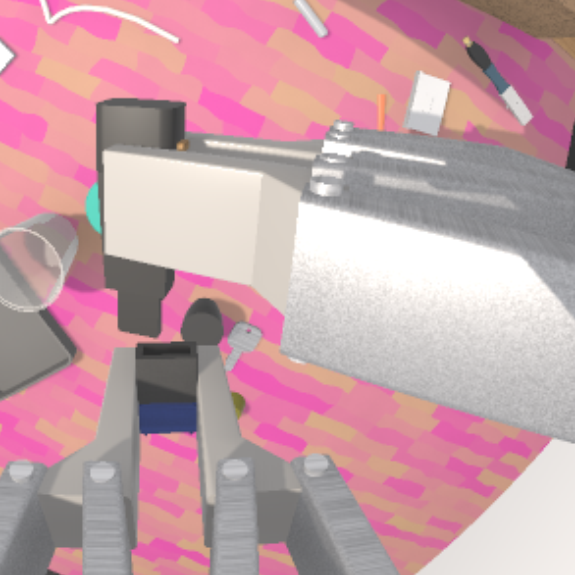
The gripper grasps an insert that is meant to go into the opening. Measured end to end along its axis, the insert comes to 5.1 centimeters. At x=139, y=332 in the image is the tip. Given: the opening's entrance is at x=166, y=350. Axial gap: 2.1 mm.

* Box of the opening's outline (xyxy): [142, 345, 190, 355]
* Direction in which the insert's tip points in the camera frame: [-0.02, 0.92, 0.39]
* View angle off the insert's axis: 57 deg
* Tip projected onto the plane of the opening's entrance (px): x=140, y=339
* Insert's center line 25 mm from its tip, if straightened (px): x=134, y=230

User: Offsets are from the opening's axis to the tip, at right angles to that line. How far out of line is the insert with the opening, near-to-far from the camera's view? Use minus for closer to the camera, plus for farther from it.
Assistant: +4.6 mm

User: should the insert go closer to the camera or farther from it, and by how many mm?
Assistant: closer to the camera, 4.6 mm

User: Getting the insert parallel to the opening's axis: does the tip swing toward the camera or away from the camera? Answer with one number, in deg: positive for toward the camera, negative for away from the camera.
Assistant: 0

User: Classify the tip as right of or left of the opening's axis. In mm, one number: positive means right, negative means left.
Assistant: -5.8

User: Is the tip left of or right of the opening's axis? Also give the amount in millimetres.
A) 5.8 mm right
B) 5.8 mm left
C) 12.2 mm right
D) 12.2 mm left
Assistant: B

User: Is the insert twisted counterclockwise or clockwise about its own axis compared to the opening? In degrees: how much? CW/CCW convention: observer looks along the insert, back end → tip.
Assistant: 19 deg clockwise

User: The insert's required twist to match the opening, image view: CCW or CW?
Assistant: CCW
